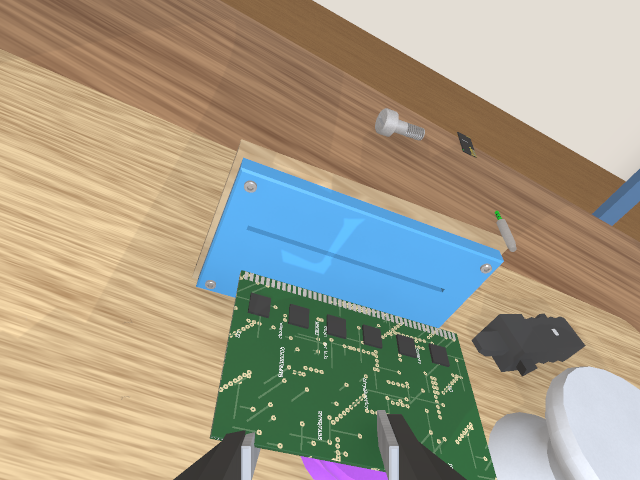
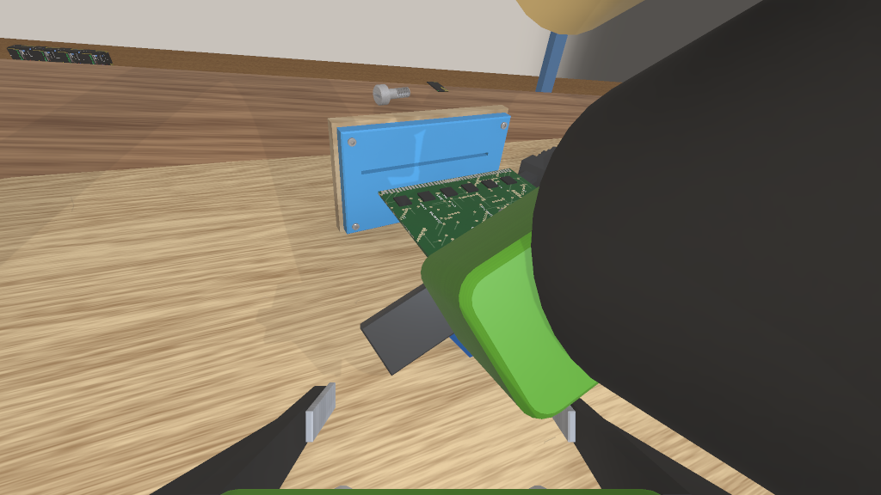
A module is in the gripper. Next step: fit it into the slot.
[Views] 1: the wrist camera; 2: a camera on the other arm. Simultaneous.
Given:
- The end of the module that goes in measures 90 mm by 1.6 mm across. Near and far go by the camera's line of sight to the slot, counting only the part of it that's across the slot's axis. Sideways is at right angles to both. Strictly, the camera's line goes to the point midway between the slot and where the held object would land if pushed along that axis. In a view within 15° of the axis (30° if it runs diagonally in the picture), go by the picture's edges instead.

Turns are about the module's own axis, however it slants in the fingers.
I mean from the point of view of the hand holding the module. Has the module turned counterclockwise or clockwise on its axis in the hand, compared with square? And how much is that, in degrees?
24° clockwise

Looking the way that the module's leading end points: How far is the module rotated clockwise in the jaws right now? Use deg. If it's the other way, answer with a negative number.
24
